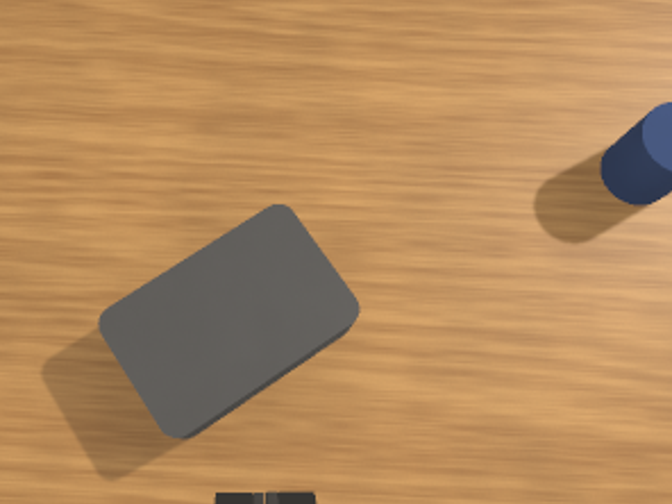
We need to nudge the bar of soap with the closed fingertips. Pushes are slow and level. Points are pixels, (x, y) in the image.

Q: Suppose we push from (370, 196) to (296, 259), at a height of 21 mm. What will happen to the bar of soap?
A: It slides along with almost no turn.
